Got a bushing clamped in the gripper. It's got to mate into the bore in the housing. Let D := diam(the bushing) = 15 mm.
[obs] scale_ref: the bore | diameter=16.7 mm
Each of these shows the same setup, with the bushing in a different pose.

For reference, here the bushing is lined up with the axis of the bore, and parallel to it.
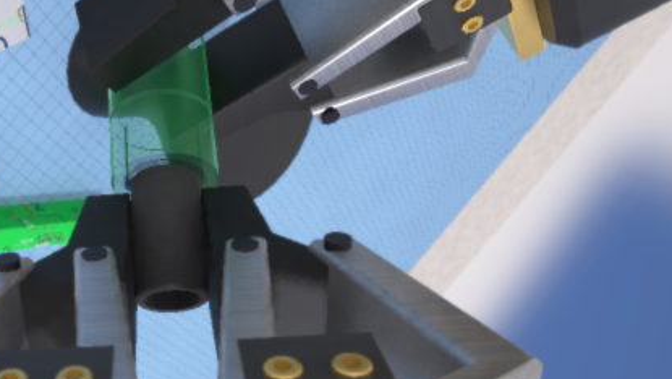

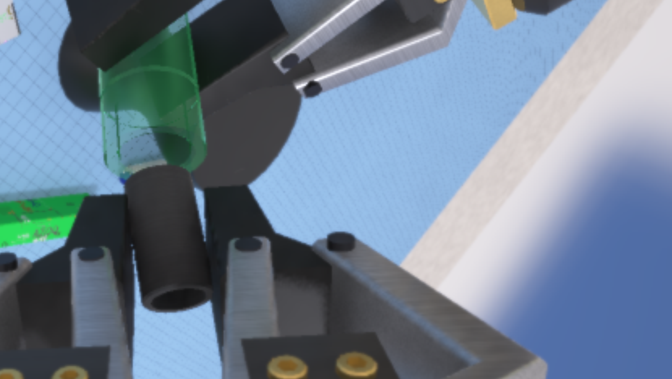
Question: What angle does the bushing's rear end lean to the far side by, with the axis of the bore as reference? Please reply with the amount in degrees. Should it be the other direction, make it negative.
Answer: 0.0
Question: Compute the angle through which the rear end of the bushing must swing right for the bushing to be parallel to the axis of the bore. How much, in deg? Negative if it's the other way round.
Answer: -4.0
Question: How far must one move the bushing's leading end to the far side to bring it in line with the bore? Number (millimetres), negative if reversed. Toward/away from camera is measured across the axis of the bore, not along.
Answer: 2
